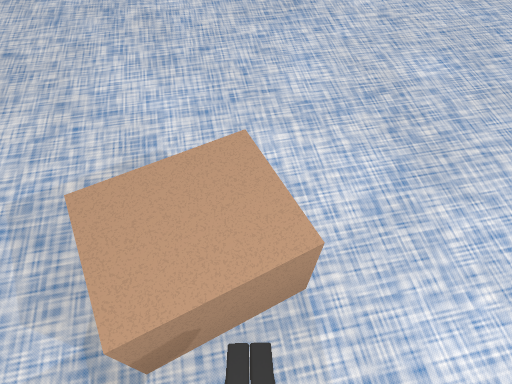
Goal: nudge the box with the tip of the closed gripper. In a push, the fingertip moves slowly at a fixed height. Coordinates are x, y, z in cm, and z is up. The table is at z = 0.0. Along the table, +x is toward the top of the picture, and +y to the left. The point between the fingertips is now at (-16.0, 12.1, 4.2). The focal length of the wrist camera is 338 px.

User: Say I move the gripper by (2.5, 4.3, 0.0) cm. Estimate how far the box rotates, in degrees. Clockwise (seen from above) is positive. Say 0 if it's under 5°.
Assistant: 29

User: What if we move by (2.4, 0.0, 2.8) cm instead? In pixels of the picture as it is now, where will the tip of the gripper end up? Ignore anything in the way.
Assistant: (250, 248)

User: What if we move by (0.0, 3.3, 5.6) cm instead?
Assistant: (57, 305)

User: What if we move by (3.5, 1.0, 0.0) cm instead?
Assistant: (224, 253)

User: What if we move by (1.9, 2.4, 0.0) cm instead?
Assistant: (179, 296)

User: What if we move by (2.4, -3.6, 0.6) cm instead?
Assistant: (356, 277)
